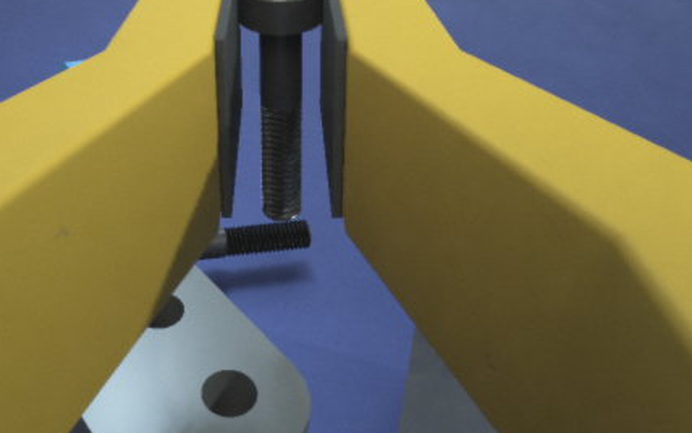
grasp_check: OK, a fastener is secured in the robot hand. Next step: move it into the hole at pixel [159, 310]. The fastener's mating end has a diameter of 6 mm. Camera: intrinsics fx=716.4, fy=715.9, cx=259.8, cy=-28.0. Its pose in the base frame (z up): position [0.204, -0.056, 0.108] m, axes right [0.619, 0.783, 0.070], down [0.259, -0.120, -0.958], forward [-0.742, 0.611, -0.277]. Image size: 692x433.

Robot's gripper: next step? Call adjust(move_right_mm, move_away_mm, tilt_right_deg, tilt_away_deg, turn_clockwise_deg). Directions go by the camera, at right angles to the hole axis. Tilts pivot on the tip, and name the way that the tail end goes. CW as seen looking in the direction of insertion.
adjust(-16.9, -4.3, 5, 3, 0)
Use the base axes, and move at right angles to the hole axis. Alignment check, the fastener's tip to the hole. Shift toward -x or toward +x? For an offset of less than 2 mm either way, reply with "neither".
-x
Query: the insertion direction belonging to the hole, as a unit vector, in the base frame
[0.00, 0.00, -1.00]
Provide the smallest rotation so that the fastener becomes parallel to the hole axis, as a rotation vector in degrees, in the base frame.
[-6, 0, 0]
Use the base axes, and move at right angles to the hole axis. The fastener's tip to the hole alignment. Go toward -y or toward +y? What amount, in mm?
-y, 16 mm
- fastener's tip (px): (281, 209)
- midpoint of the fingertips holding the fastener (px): (280, 33)
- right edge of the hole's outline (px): (184, 311)
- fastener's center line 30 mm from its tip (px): (280, 21)
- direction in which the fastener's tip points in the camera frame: [0.02, 0.94, 0.34]
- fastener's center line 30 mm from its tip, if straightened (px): (299, 17)
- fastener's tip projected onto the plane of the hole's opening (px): (274, 295)
